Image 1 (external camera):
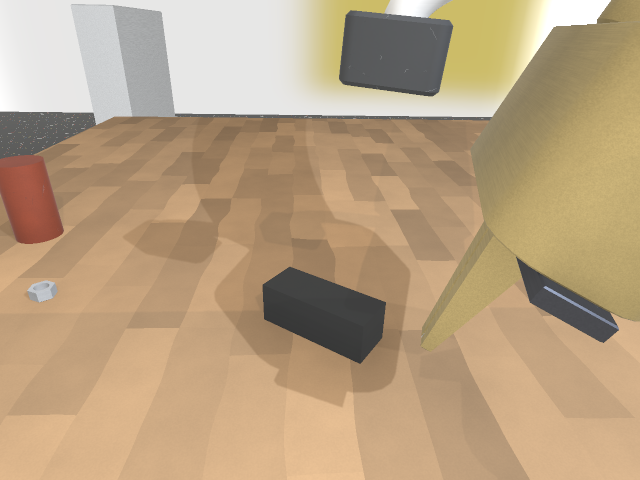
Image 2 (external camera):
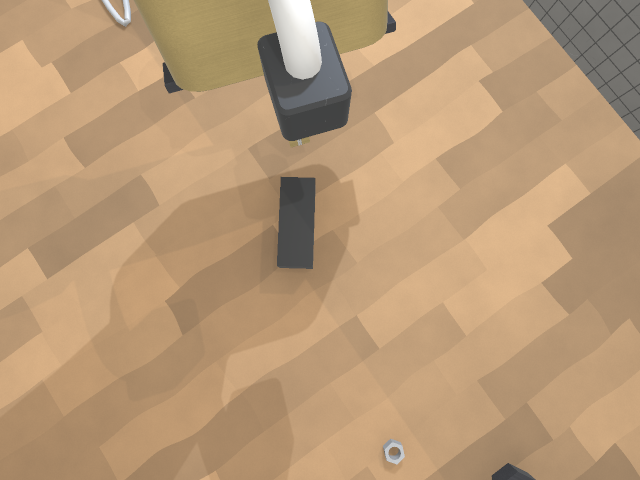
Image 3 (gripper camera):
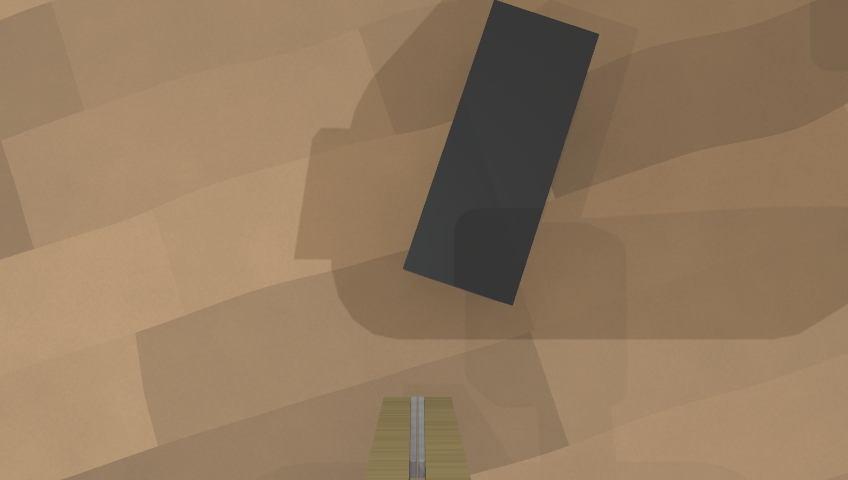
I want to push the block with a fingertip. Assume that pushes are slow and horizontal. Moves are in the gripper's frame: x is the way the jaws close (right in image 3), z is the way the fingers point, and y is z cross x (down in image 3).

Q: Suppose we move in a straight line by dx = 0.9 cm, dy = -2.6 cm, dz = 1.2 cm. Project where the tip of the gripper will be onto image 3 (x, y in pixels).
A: (459, 272)

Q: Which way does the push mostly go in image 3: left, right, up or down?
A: up

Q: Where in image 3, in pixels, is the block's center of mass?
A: (494, 161)

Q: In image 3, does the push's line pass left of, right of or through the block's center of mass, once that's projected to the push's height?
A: Through it

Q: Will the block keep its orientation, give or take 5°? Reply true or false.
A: true

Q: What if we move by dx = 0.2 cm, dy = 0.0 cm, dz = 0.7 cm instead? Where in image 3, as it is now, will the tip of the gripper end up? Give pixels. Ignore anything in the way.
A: (425, 384)

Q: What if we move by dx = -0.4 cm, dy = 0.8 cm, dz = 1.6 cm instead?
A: (400, 390)

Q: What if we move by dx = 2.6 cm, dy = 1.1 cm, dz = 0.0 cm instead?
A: (532, 444)
